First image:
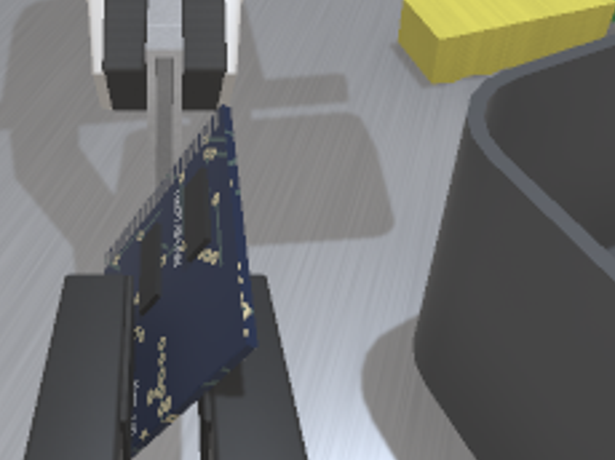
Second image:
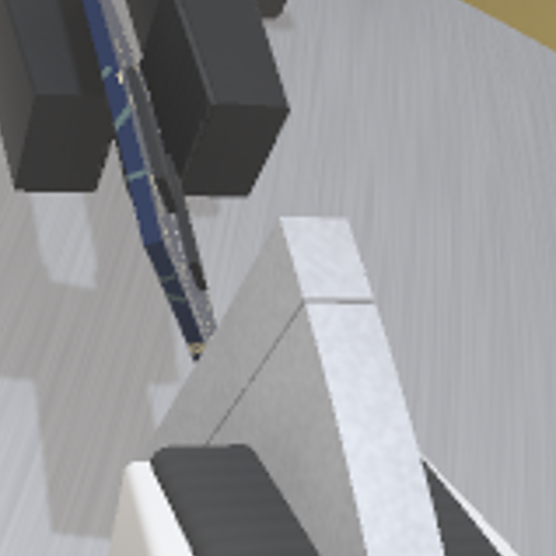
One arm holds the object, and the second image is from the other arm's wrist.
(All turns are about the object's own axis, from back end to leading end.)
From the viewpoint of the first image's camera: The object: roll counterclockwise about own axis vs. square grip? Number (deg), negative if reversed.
-29
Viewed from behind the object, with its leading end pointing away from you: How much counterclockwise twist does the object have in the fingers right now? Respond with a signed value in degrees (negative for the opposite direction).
-29
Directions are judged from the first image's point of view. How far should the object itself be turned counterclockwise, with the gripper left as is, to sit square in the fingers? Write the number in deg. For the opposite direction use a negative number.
+29
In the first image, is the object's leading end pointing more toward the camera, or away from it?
away
